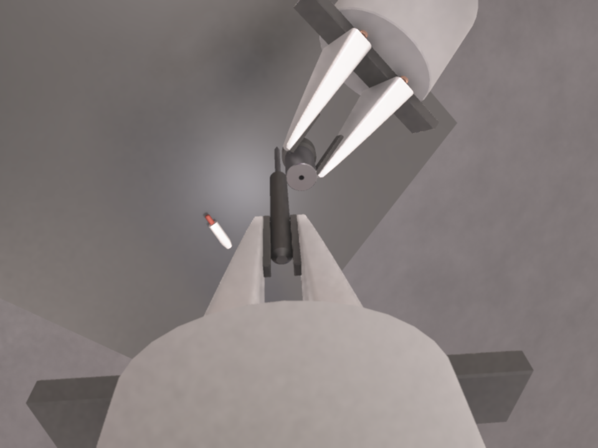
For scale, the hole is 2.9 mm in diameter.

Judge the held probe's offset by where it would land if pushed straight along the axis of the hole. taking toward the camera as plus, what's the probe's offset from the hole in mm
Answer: +19.6 mm

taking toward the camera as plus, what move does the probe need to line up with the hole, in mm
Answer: -19.6 mm

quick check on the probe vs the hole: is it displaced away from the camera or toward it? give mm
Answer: toward the camera, 19.6 mm

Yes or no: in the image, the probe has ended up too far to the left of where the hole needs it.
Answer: Yes
